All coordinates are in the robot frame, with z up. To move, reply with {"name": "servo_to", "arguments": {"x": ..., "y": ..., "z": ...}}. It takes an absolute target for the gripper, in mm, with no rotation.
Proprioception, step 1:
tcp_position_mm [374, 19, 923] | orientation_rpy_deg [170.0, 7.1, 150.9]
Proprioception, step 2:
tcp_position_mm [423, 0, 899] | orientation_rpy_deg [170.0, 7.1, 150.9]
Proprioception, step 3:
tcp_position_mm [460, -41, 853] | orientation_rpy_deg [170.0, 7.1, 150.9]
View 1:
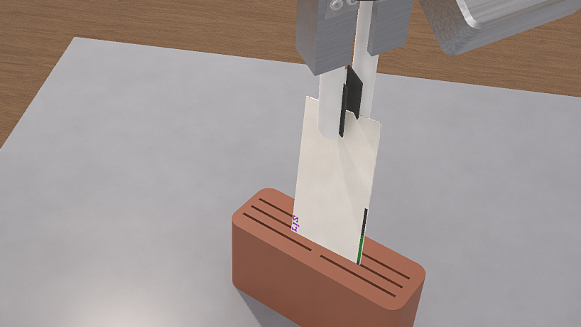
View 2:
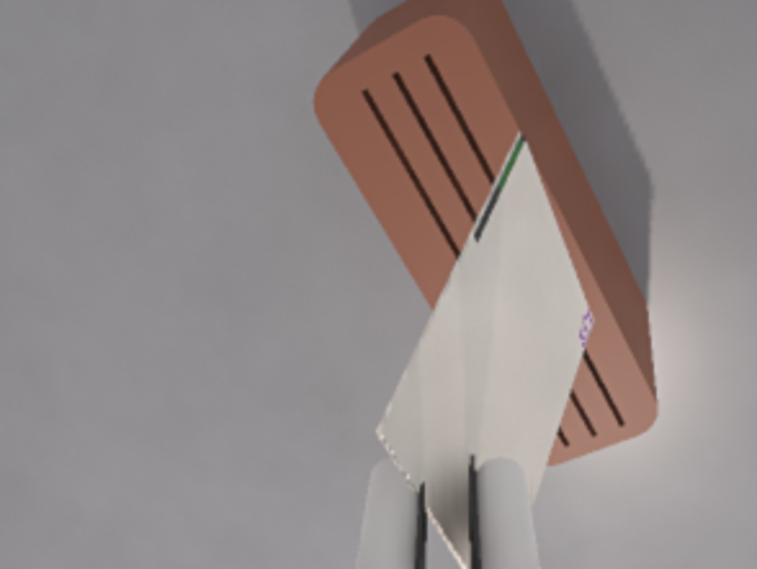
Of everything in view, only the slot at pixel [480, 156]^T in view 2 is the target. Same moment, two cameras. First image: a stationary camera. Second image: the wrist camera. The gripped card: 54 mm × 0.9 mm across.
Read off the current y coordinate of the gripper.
-41 mm

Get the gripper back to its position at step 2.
{"name": "servo_to", "arguments": {"x": 423, "y": 0, "z": 899}}

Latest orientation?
[170.0, 7.1, 150.9]
